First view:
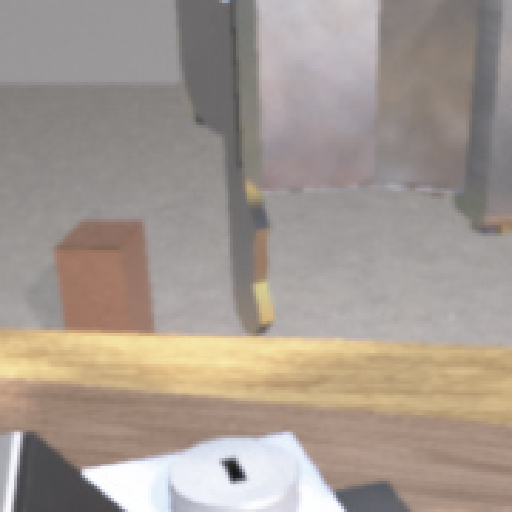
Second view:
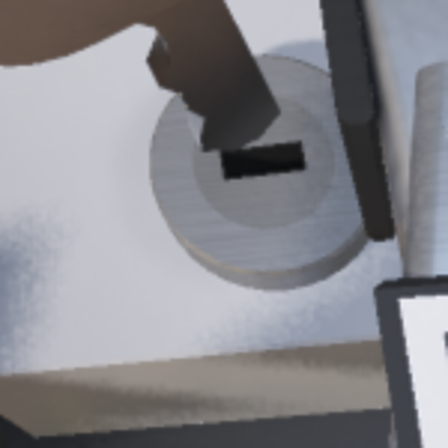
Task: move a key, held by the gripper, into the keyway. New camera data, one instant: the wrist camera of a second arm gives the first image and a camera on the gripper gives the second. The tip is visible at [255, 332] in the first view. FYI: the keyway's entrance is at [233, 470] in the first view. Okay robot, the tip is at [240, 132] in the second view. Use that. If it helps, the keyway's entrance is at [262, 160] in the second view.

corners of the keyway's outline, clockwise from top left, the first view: [218, 460], [235, 456], [248, 480], [231, 484]
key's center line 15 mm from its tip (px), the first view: [250, 240]
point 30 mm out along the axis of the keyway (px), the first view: [223, 299]
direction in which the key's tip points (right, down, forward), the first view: [0.05, 0.83, 0.56]
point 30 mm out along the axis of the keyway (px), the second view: [225, 52]
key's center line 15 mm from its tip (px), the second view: [202, 67]
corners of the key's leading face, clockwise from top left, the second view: [222, 125], [246, 113], [259, 138], [235, 150]
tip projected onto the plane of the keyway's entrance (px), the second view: [268, 208]
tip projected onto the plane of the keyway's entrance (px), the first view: [261, 465]
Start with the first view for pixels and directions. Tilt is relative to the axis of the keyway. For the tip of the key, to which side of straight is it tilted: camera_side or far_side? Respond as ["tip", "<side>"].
["tip", "far_side"]
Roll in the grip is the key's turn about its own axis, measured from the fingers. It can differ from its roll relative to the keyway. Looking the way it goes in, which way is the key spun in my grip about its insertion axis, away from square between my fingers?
Counterclockwise
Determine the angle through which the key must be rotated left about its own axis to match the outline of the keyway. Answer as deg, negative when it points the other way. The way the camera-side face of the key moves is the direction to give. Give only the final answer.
19
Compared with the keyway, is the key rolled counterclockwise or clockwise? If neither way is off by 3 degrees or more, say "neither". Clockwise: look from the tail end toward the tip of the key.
counterclockwise
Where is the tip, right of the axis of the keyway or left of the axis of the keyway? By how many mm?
4.6 mm right
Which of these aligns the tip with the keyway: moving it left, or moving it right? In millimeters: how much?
4.6 mm left
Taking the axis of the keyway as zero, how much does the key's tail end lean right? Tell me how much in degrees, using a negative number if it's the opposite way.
-1
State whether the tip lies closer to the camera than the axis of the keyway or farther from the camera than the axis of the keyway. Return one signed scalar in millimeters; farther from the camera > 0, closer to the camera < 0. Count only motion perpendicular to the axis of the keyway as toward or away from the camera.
1.0
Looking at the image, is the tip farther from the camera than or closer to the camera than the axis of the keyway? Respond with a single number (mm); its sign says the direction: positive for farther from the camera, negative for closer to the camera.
1.0
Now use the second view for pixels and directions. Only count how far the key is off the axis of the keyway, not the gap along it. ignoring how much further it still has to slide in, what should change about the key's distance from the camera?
make it farther
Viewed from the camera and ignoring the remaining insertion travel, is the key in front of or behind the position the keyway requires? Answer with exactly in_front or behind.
in_front
